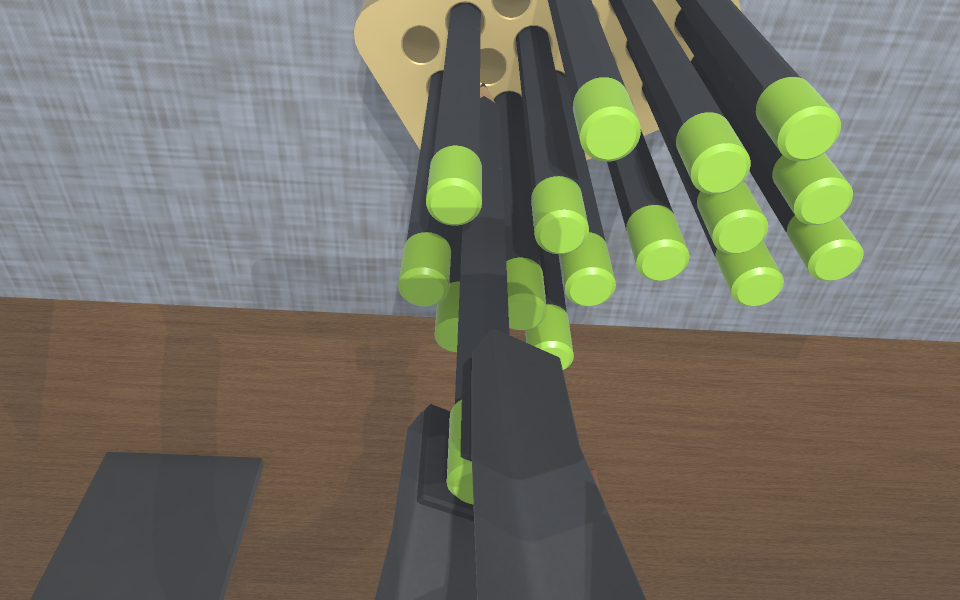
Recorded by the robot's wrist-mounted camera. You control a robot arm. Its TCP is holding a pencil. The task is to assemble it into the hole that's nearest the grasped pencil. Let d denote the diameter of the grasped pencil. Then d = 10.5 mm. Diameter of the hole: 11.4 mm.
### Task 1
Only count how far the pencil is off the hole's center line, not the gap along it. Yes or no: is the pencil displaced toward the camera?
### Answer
No
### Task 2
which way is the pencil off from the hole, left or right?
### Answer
left
